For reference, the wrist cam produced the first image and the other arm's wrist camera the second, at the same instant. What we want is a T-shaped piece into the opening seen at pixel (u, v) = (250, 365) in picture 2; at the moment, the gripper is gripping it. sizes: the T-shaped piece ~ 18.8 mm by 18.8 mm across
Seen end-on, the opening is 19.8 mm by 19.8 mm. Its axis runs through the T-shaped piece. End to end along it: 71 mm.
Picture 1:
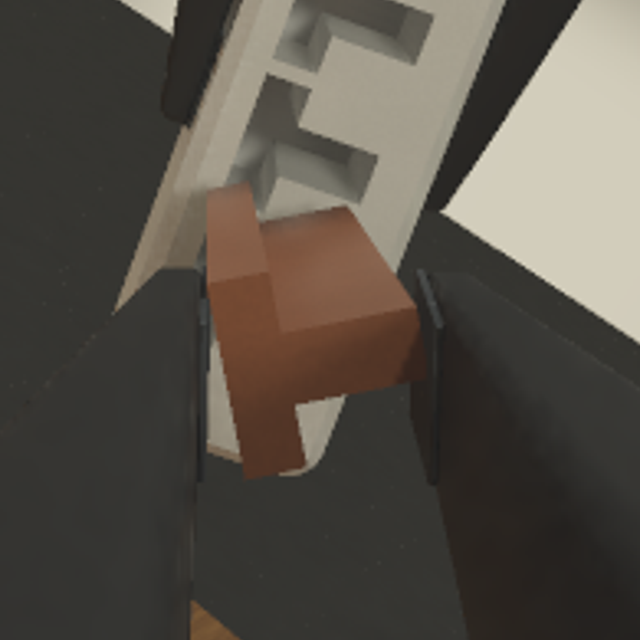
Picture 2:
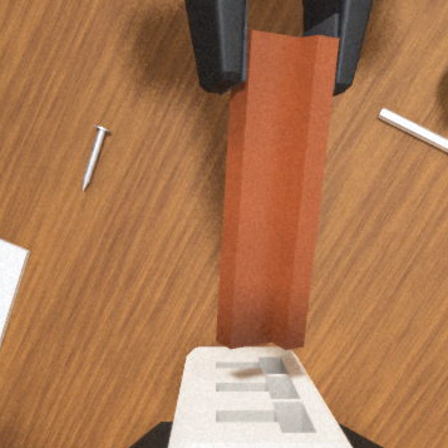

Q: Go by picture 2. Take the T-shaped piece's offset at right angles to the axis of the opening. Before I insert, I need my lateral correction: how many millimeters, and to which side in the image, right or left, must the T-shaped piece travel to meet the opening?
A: 1 mm, left
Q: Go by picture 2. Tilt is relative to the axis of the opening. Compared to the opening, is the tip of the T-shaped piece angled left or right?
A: Left.
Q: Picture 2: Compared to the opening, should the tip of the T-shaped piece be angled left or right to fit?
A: Right.
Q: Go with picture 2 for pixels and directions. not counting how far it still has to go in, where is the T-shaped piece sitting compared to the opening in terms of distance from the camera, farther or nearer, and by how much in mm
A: nearer, 12 mm
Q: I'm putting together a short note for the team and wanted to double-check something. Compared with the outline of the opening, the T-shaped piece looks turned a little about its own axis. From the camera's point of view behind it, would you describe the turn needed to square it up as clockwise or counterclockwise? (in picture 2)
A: Clockwise
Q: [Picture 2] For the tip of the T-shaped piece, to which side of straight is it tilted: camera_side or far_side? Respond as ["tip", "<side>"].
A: ["tip", "far_side"]
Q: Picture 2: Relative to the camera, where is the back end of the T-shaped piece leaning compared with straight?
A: Toward the camera
